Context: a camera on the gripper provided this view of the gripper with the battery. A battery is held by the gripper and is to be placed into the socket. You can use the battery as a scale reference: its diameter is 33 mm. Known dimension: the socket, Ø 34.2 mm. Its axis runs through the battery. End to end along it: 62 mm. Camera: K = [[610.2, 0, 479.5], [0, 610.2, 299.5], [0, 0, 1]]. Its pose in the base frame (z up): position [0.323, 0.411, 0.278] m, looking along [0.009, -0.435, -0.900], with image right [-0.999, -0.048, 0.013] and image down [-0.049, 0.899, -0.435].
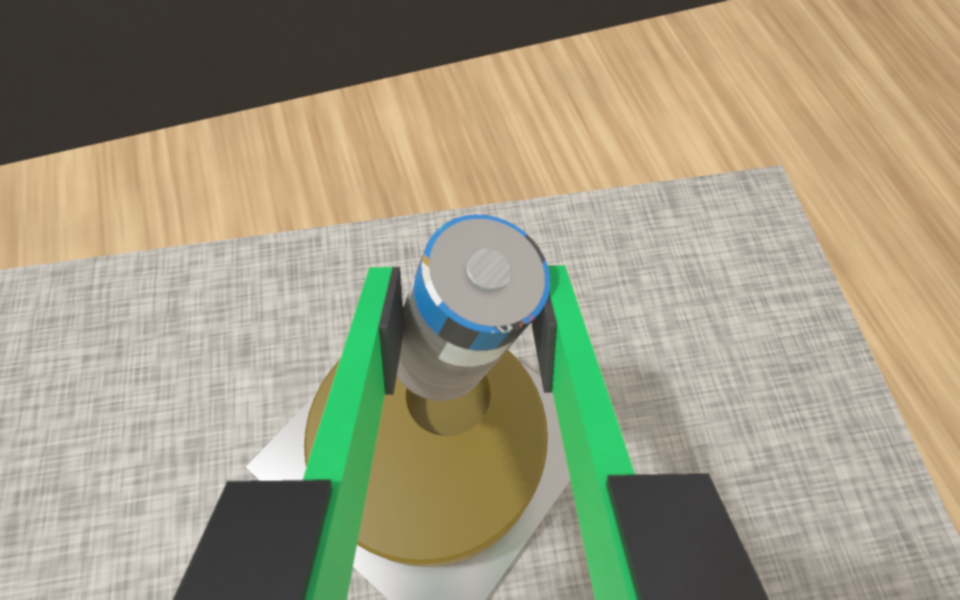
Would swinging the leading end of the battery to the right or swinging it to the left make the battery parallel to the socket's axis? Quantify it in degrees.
14° right
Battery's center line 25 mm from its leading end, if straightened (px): (434, 323)
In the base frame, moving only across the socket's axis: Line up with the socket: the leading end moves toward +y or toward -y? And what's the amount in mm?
0 mm
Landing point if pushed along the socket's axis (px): (443, 392)
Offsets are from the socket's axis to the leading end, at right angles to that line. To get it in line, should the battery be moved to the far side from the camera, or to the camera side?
To the camera side, 1 mm.
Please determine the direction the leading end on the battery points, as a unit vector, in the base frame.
[0.25, 0.00, -0.97]
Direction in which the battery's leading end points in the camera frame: [-0.26, 0.41, 0.87]
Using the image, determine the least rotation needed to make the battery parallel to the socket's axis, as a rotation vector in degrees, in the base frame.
[0, 14, 0]
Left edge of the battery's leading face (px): (389, 355)
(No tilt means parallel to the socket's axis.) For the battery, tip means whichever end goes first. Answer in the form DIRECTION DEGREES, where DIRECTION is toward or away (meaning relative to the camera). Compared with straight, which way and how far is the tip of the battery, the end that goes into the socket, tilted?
away 3
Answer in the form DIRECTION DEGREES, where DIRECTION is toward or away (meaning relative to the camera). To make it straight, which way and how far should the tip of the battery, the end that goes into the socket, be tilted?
toward 3
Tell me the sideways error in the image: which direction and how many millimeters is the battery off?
Left, 2 mm
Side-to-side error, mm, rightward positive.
-2 mm
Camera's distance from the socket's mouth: 24.7 cm
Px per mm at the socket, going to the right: 2.5
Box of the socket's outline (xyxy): [405, 353, 490, 436]
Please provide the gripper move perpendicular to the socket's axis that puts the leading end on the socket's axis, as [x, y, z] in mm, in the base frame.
[-1.7, 0.3, 0.0]
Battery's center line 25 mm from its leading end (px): (455, 325)
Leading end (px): (438, 353)
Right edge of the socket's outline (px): (490, 388)
